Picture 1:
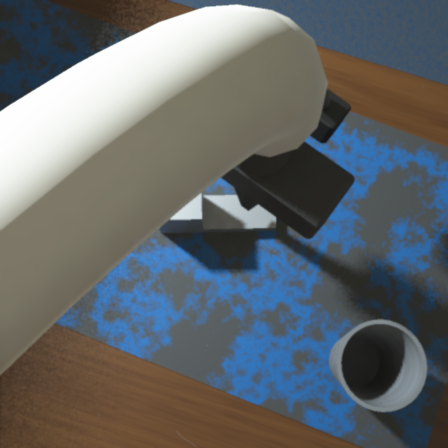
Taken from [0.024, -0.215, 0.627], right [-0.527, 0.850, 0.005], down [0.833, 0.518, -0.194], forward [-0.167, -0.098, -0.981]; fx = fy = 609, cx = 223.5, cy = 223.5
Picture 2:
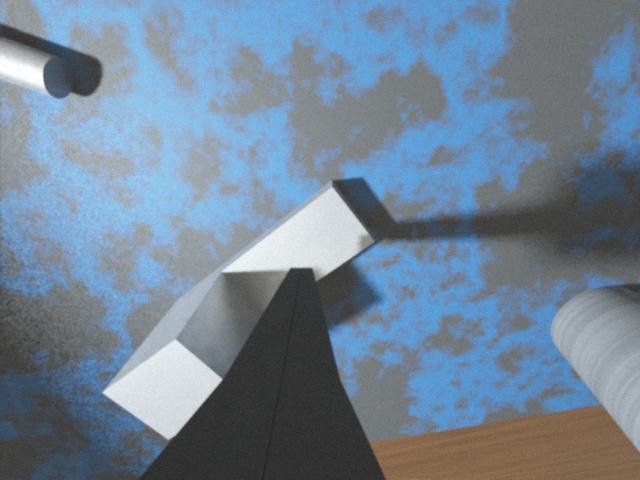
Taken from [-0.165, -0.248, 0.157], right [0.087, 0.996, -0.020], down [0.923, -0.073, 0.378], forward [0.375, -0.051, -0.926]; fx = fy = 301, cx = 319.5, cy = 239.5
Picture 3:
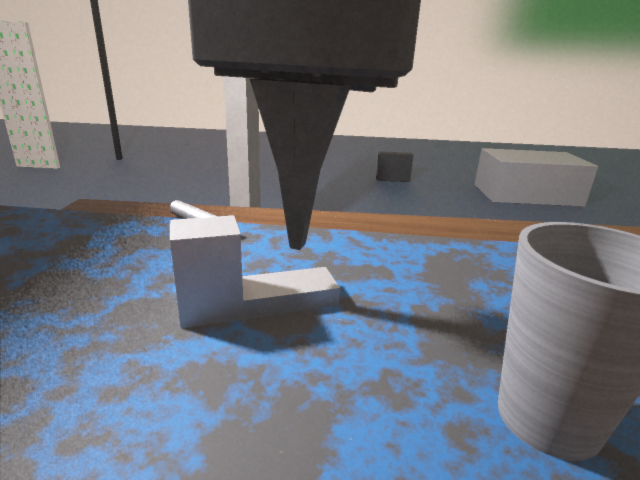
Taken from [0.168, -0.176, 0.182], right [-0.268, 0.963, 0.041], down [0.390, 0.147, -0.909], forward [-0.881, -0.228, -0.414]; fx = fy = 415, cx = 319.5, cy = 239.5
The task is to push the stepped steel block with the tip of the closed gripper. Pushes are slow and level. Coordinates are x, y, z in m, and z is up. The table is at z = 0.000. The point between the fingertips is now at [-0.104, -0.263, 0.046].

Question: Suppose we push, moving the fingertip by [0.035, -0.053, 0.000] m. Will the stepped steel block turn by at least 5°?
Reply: No

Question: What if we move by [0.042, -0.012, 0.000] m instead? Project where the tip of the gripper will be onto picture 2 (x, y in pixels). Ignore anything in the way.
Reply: [286, 356]

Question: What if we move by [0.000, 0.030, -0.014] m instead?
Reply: [370, 257]

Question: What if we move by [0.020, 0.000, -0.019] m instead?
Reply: [309, 293]

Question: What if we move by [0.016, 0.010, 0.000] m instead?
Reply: [329, 307]

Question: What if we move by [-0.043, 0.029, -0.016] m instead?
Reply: [364, 160]

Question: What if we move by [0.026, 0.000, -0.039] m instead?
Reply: [312, 282]

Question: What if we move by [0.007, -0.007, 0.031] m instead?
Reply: [278, 342]
